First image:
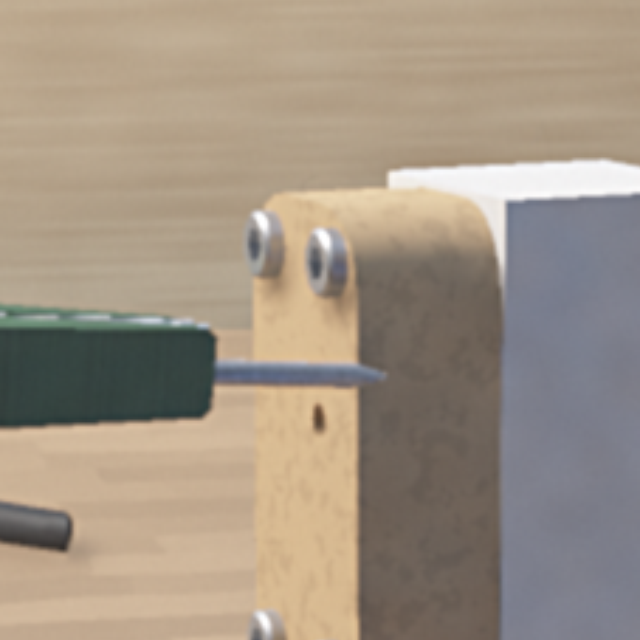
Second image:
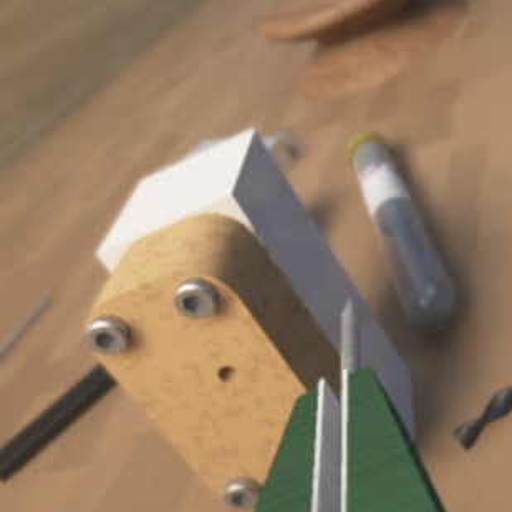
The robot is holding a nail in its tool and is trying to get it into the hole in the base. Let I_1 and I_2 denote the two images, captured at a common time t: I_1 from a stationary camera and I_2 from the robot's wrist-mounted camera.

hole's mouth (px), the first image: [319, 421]
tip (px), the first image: [385, 376]
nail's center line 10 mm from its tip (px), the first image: [291, 374]
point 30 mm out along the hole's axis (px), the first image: [38, 441]
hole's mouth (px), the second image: [228, 374]
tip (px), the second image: [350, 298]
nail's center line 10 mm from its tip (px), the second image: [351, 345]
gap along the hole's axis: 4.5 mm
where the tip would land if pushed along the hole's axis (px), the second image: [351, 278]
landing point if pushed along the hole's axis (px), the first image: [429, 373]
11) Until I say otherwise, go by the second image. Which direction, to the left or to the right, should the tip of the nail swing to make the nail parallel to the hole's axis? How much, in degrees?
right, 0.5°
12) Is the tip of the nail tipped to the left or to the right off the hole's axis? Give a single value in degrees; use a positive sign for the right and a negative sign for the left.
-0.5
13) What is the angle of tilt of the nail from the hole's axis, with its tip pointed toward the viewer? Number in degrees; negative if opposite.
-7.0
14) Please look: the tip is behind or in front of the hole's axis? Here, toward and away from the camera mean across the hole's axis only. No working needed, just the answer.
in front
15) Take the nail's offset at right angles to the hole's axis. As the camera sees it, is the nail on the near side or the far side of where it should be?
the near side
